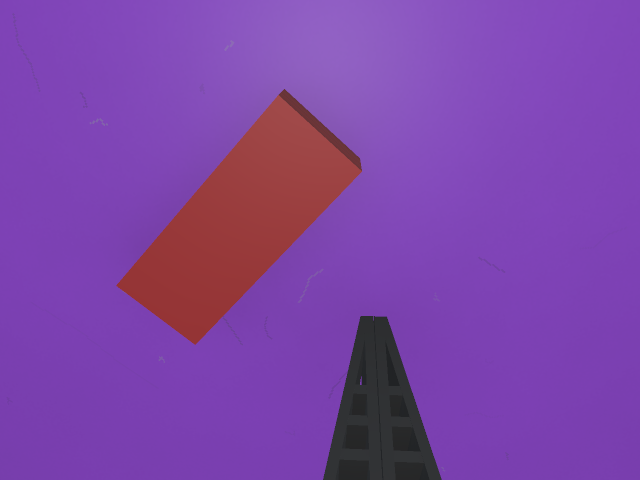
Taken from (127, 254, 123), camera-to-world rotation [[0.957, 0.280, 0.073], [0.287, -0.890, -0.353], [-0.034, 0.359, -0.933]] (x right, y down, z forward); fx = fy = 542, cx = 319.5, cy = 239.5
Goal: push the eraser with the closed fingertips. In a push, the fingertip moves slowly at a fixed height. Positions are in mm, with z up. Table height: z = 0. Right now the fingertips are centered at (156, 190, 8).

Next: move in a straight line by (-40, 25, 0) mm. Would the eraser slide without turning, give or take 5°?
No.

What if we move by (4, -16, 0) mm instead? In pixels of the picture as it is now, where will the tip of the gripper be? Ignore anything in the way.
(367, 391)
